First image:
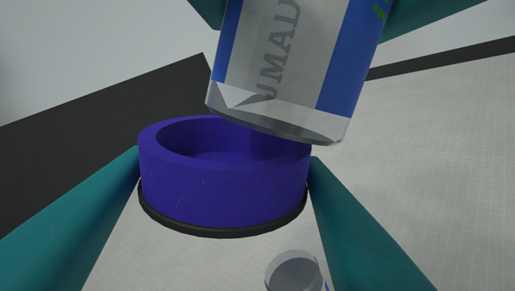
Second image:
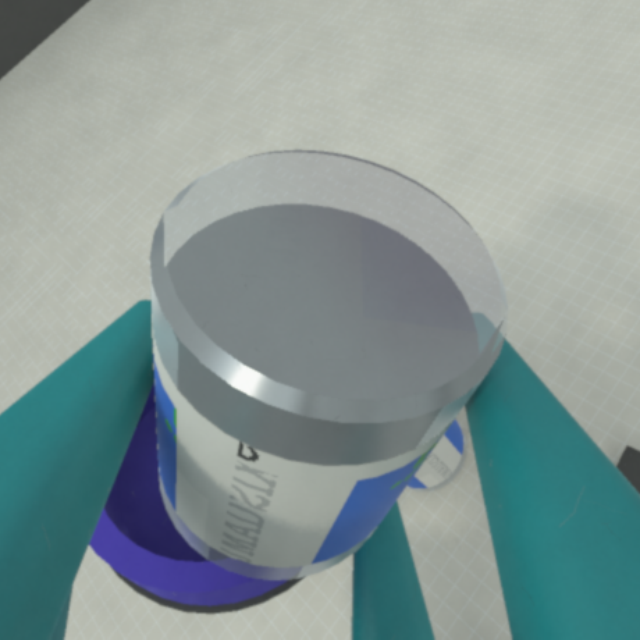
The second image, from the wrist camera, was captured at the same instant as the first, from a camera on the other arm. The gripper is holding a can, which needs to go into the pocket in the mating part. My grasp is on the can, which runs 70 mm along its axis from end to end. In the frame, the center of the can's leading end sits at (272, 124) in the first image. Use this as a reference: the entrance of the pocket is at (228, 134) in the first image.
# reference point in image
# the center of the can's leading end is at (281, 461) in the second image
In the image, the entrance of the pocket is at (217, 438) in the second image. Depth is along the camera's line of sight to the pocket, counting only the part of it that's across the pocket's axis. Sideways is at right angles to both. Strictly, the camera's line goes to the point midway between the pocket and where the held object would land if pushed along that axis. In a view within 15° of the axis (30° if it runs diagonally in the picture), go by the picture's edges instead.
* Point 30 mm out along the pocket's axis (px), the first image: (232, 60)
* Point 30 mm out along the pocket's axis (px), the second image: (195, 385)
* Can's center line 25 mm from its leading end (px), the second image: (298, 407)
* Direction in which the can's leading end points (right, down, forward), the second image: [-0.28, 0.63, 0.72]
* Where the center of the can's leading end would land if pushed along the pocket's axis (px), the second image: (283, 472)
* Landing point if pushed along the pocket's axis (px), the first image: (270, 143)
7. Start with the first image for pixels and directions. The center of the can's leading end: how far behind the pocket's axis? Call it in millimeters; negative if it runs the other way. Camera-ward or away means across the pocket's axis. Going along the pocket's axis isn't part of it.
-7.9
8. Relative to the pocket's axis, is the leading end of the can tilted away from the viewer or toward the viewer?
Toward
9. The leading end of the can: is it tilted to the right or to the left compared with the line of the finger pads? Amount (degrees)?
Left, 11 degrees
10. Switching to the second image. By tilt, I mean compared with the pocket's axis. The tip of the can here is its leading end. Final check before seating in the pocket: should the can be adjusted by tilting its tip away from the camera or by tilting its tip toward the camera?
It should be adjusted by tilting its tip 2° away from the camera.
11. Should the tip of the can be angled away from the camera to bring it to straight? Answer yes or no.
yes
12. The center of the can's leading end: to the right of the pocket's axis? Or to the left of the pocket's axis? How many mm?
Right, 12.8 mm
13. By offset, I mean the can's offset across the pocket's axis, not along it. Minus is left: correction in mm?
-12.8 mm
